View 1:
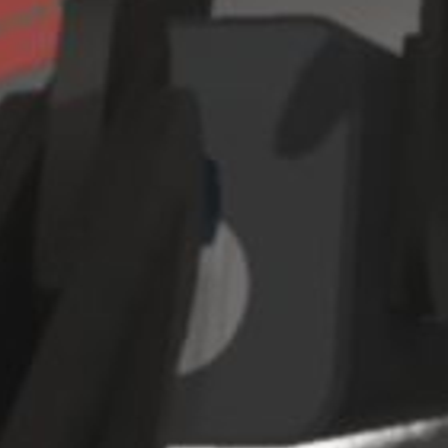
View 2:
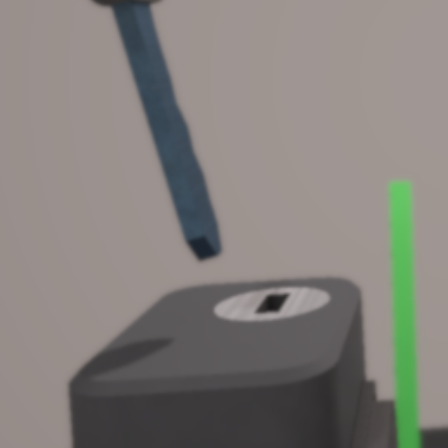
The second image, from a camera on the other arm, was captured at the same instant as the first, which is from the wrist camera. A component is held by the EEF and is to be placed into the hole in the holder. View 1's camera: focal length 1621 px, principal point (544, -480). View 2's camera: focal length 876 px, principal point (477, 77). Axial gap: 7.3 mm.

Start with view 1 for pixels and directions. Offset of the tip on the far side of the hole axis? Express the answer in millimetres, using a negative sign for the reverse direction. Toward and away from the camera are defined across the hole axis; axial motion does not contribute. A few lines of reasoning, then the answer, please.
View 1: tip at (207, 213), hole at (176, 290)
View 2: tip at (210, 256), hole at (272, 303)
Let g be the gap along the axis, d the offset away from view 1's camera, and s the offset downward in view 1
s ≈ -6.2 mm
In view 1 it looks -1.8 mm out along the axis: 0.4 g + 0.92 d + 0.04 s = -1.8
In view 2 it looks 5.8 mm out along the axis: 0.97 g - 0.07 d + 0.25 s = 5.8
Solving: g = 7.2 mm, d = -4.8 mm
=> -4.8
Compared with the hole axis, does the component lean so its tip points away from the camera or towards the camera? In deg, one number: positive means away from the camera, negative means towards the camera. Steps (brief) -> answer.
If it were straight, the component would be seen about 23° from end-on
It's seen about 10° from end-on
Its rear end leans 23 - 10 = 13° towards the camera, so its tip points away from the camera
=> 13
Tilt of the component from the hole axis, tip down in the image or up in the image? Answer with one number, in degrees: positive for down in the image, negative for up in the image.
2
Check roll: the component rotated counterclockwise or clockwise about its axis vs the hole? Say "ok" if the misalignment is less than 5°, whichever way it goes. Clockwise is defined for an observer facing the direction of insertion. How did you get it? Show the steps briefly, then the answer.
Across its tip, its midline runs from (206, 227) to (208, 199)
Matched to the hole, that would run from (206, 227) to (209, 199)
So it's rolled about 2° counterclockwise
=> ok
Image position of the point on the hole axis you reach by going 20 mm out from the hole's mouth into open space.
(73, 285)
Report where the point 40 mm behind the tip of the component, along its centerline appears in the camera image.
(108, 160)
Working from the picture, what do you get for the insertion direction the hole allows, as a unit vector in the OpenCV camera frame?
[0.20, 0.44, 0.88]
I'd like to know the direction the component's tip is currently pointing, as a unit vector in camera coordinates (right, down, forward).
[-0.03, 0.46, 0.89]
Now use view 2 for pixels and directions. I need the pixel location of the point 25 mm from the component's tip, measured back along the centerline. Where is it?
(142, 40)
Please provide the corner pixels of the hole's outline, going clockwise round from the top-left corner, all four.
(267, 294), (291, 293), (279, 312), (252, 314)
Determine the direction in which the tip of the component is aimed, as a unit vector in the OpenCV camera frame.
[0.28, 0.96, 0.06]
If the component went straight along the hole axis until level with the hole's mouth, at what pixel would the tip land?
(215, 321)
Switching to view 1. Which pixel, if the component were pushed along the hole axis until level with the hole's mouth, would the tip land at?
(238, 218)
